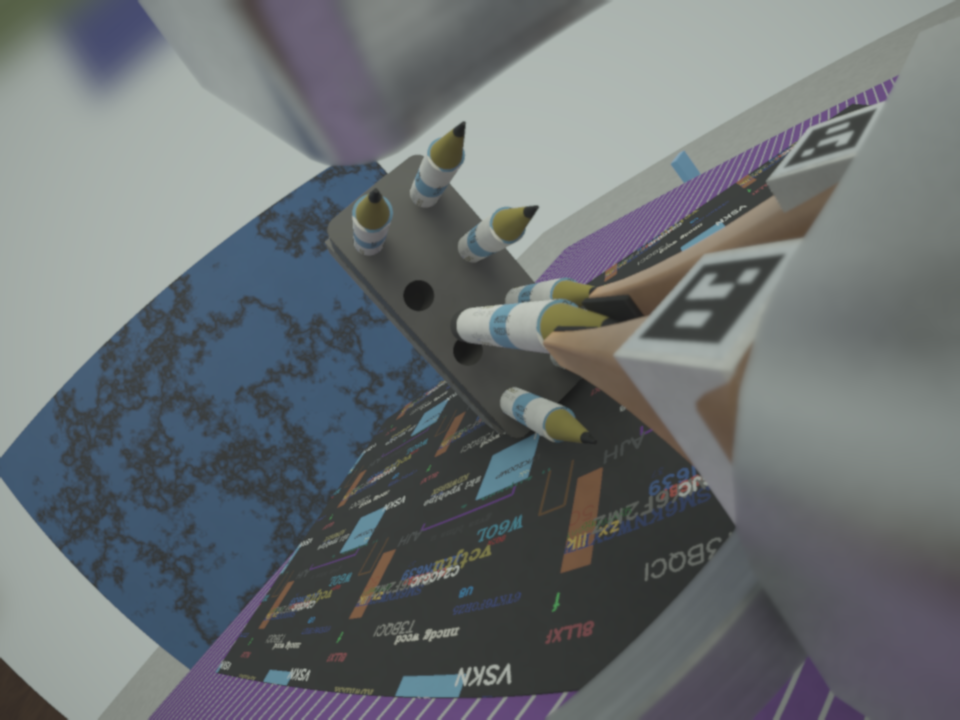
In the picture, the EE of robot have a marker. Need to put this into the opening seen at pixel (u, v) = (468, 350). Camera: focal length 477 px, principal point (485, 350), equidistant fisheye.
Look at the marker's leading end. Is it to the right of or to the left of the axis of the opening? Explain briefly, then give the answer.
Leading end at (465, 325), opening at (468, 350)
Gap along the axis ≈ 21.9 mm
Pushed straight in, it lands at (456, 325)
Its miss has a component of 11.3 px to the left
Scale that way ≈ 1.82 px/mm
Offset = 11.3 / 1.82 = 6.2 mm
Answer: Left
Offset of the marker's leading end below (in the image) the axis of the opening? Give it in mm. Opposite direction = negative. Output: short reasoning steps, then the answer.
Leading end at (465, 325), opening at (468, 350)
Gap along the axis ≈ 21.9 mm
Pushed straight in, it lands at (456, 325)
Its miss has a component of 25.4 px toward the top of the picture
Scale that way ≈ 1.87 px/mm
Offset = 25.4 / 1.87 = 13.6 mm
Answer: -13.6
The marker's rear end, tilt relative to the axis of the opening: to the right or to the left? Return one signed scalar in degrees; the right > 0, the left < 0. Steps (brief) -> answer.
Leading end at (465, 325)
50 mm back along its center line: (500, 325)
If it were straight, that would be at (494, 326)
The difference has a component of 6.6 px to the right
At about 2.47 px/mm, that's 6.6 / 2.47 = 2.7 mm
Its rear end leans asin(2.7 / 50) = 3° that way, so its leading end points to the left
Answer: 3
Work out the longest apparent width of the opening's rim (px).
31 px
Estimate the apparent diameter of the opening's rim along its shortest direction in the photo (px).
30 px
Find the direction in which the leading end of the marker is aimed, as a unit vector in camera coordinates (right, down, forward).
[-0.31, -0.05, 0.95]
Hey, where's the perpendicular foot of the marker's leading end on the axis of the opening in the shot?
(478, 353)
